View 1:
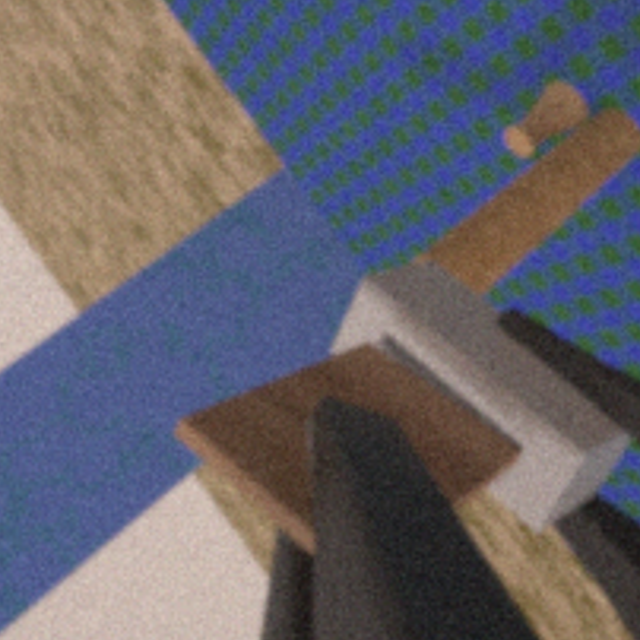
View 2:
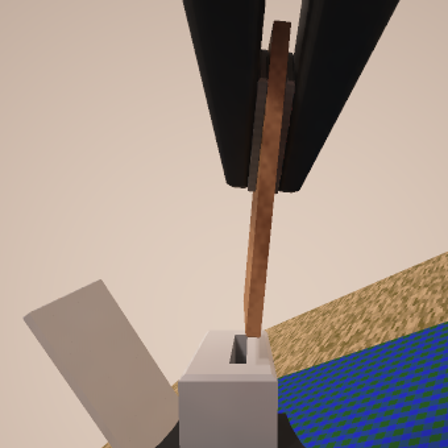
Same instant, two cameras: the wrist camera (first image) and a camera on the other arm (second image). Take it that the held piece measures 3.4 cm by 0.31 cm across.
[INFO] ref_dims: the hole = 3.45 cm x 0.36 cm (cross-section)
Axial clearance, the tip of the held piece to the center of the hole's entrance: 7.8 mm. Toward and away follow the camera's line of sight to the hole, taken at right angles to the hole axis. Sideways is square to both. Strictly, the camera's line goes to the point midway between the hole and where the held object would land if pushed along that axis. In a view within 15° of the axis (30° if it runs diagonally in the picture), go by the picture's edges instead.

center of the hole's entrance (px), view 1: (446, 393)
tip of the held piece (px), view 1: (439, 400)
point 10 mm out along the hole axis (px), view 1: (416, 406)
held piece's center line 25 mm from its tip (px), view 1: (373, 437)
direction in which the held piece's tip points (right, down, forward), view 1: [0.59, -0.05, 0.81]
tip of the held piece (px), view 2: (250, 317)
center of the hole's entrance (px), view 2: (239, 346)
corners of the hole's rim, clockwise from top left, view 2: (234, 334), (247, 334), (246, 363), (229, 363)
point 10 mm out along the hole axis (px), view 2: (239, 307)
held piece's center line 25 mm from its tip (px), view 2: (260, 210)
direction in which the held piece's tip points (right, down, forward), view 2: [-0.09, 0.96, 0.25]
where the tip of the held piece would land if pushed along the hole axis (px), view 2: (250, 348)
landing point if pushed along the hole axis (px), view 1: (462, 390)

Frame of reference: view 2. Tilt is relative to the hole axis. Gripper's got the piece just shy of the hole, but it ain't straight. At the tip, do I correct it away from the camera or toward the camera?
Toward

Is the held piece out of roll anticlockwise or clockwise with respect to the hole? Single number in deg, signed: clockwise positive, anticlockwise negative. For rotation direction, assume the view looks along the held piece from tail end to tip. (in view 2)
-2

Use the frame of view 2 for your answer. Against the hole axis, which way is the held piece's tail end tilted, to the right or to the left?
right

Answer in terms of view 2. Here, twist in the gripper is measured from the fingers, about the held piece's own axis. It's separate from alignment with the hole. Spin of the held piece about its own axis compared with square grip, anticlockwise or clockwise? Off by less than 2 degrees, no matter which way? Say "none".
none

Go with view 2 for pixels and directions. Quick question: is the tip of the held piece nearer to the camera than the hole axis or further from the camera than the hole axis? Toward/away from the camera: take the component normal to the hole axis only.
nearer

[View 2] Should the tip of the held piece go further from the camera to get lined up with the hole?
yes

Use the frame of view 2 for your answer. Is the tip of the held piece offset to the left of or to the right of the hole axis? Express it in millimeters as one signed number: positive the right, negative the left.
+2.7

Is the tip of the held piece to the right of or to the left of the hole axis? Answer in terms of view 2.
right
